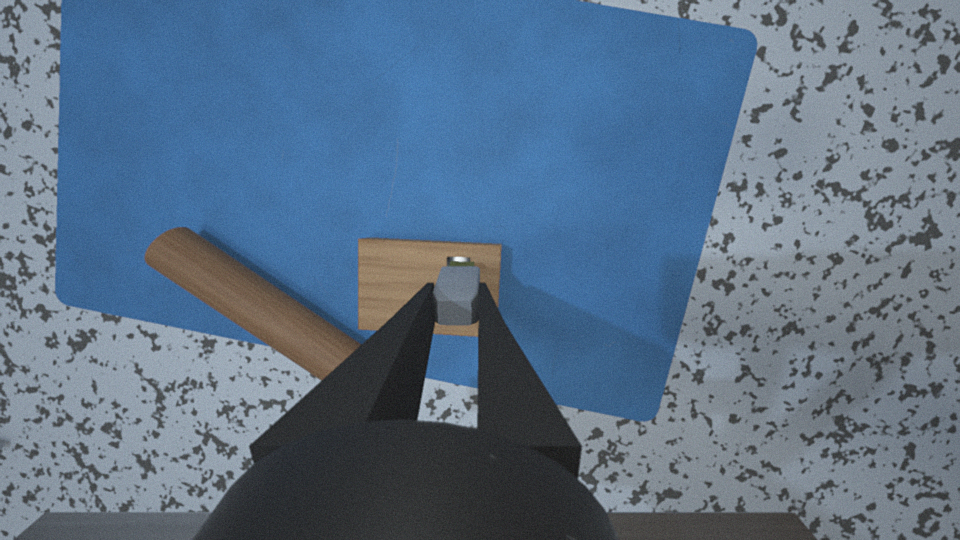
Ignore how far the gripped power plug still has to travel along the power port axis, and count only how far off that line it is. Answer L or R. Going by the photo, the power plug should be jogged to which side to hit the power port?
L
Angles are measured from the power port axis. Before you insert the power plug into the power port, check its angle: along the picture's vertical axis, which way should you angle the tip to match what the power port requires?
Down
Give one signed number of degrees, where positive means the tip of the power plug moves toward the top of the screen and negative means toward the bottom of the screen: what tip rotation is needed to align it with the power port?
-14
